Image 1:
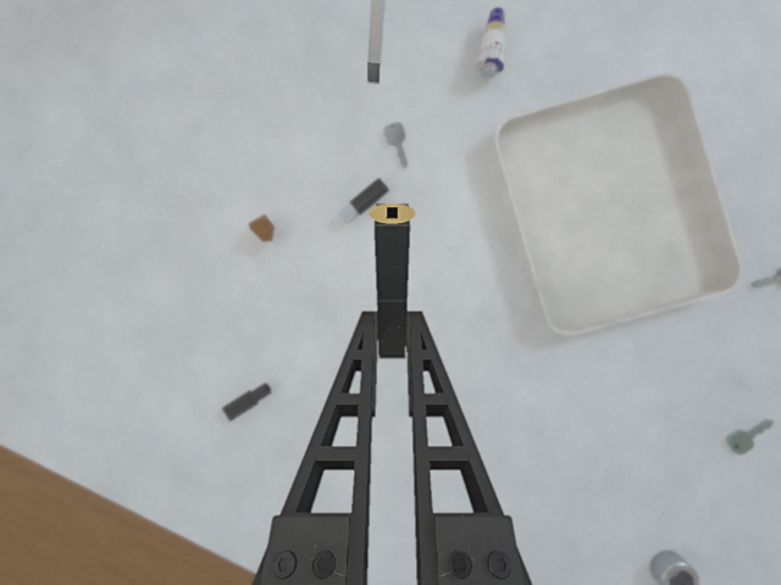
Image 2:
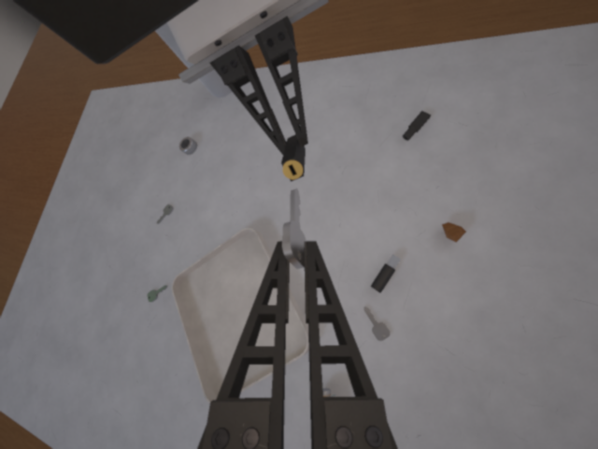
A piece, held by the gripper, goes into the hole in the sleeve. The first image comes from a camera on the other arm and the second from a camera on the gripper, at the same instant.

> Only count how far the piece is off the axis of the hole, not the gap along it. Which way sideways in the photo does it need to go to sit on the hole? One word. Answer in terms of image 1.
right

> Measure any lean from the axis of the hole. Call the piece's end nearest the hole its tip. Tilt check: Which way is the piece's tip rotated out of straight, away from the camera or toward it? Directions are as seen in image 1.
The tip is rotated 18° toward the camera.

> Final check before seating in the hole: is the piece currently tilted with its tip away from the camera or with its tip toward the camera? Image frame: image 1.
It is tilted with its tip 18° toward the camera.

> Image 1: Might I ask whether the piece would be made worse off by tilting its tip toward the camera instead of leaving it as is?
Yes

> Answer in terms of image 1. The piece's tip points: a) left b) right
a

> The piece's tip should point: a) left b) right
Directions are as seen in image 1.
b
